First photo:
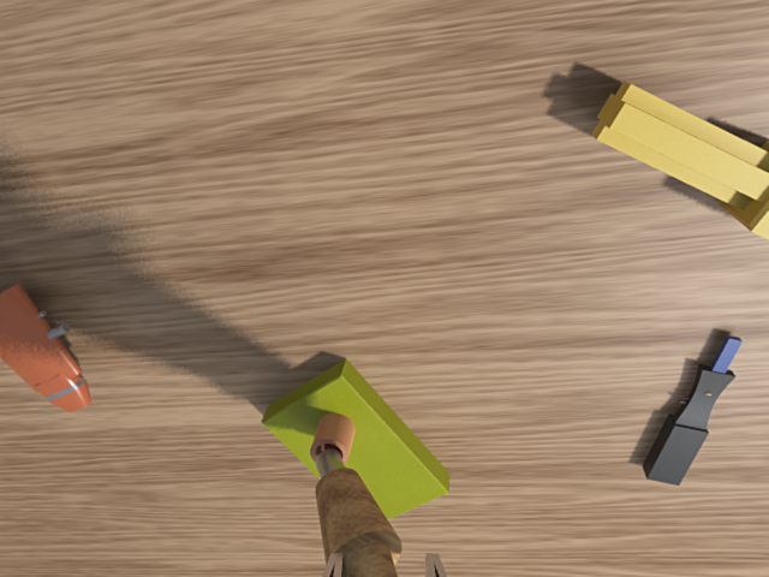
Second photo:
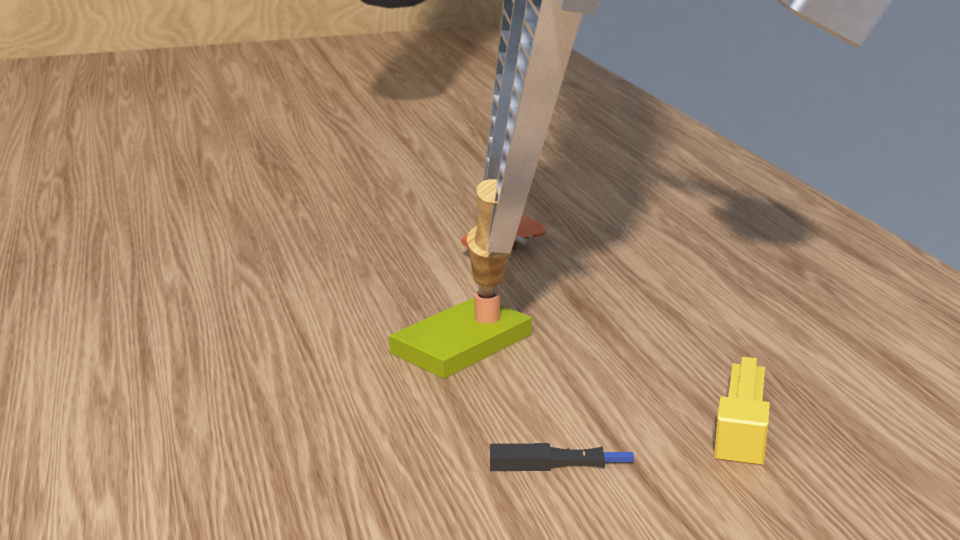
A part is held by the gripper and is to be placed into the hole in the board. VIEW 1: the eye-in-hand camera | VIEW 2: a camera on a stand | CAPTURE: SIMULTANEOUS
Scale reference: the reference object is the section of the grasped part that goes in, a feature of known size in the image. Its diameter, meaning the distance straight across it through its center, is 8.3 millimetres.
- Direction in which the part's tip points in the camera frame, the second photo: [-0.03, 0.63, 0.77]
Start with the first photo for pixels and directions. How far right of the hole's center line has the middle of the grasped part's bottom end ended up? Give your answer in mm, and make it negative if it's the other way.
0
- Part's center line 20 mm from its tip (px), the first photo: (345, 506)
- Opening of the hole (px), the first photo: (329, 454)
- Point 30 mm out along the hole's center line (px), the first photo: (306, 532)
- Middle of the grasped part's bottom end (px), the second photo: (486, 290)
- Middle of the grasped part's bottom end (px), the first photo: (327, 458)
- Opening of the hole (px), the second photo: (486, 294)
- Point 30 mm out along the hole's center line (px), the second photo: (486, 237)
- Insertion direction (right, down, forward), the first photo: [0.12, -0.46, 0.88]
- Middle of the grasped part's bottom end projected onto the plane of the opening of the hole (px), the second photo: (486, 294)
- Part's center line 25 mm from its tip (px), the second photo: (488, 257)
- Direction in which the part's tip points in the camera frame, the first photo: [-0.35, -0.46, 0.82]
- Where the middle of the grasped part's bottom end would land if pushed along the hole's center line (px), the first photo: (328, 454)
